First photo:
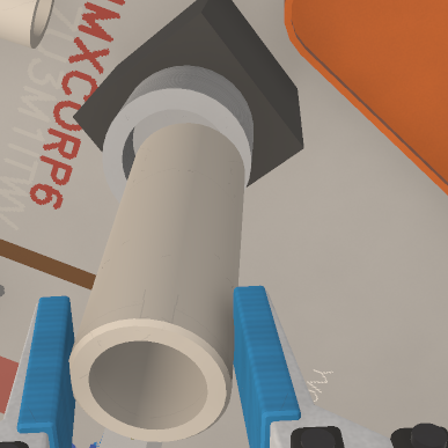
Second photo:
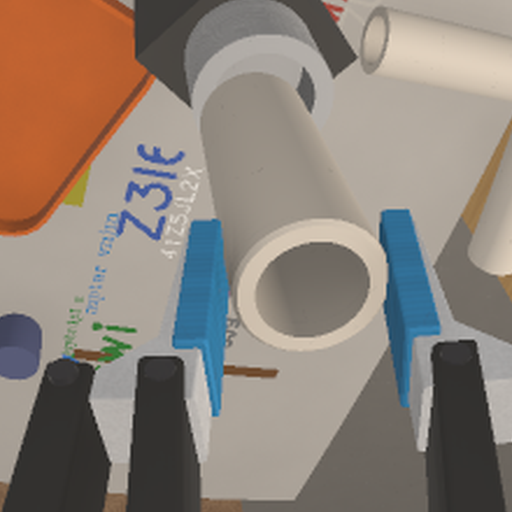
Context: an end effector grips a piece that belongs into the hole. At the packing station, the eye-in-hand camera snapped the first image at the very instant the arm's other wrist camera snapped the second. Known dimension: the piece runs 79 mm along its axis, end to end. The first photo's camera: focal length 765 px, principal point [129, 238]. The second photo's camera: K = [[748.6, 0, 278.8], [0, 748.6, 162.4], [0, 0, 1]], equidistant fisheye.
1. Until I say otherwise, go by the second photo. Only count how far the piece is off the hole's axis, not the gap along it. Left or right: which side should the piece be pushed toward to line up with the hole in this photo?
right
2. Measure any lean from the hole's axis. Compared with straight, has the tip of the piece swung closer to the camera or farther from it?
farther
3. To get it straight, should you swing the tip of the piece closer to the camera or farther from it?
closer
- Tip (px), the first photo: [188, 174]
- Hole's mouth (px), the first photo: [175, 162]
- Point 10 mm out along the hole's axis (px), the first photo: [171, 174]
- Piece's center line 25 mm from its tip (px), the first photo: [178, 224]
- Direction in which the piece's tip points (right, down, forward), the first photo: [0.15, -0.54, 0.83]
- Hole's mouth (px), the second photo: [263, 100]
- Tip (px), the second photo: [253, 123]
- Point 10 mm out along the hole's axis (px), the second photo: [269, 118]
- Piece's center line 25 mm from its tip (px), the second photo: [267, 162]
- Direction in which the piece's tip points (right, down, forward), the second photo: [-0.17, -0.43, 0.89]
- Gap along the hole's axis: 10.8 mm
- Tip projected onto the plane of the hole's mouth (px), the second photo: [247, 104]
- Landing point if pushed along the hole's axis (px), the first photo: [192, 161]
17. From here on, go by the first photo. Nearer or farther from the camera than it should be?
nearer
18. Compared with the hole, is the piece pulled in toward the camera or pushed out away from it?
Pulled in
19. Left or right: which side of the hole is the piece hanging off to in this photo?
right
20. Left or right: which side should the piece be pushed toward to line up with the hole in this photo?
left
